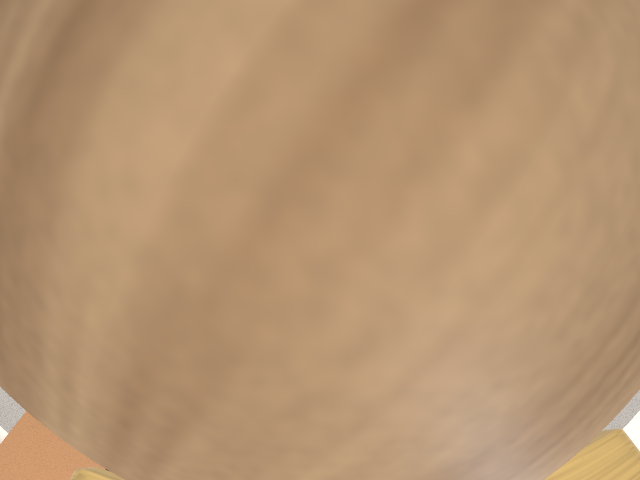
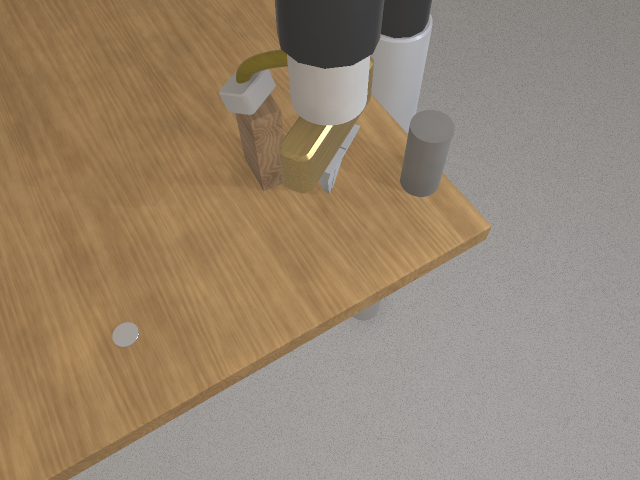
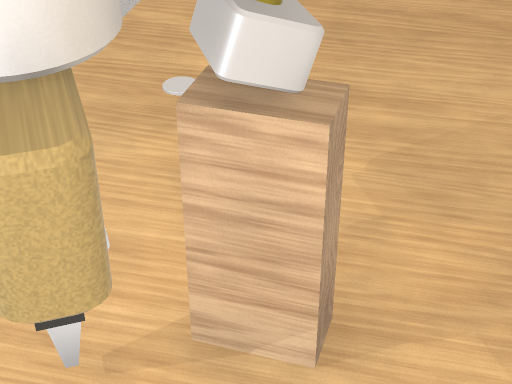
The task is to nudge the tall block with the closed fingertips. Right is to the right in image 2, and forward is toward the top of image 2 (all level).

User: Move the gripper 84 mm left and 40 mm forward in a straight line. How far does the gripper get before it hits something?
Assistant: About 31 mm
